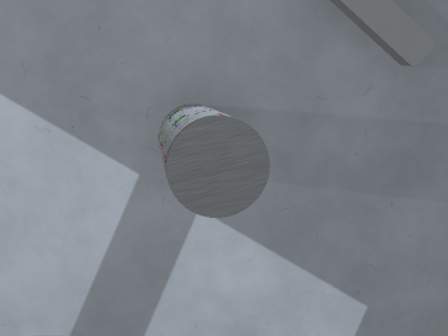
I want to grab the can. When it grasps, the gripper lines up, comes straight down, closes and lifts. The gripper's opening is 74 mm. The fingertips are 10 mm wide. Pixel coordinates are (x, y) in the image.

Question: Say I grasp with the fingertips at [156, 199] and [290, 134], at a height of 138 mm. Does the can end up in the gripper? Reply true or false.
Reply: false
